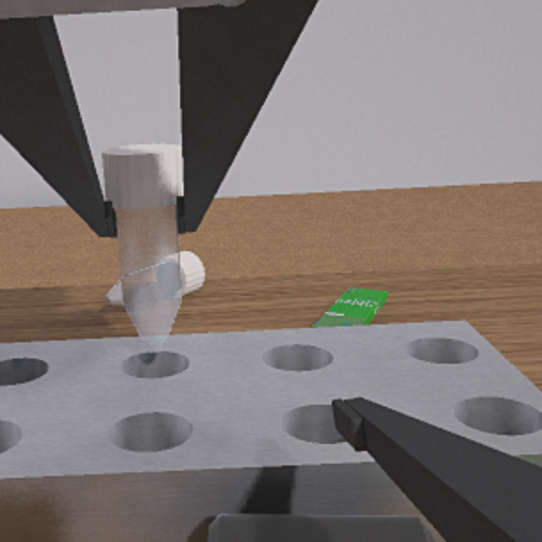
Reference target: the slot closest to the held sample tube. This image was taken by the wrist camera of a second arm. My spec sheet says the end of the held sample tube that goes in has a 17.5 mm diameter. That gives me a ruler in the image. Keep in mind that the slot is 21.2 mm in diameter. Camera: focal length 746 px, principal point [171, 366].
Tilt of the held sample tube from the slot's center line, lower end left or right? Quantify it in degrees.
0°
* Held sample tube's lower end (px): [155, 350]
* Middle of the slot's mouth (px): [155, 364]
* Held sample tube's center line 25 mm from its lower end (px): [150, 270]
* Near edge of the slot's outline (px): [156, 378]
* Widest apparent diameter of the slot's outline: 69 px
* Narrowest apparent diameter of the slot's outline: 27 px
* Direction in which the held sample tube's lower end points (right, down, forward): [0.06, 0.92, 0.39]
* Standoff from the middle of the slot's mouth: 5 mm
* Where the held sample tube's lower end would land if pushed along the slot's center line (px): [156, 364]
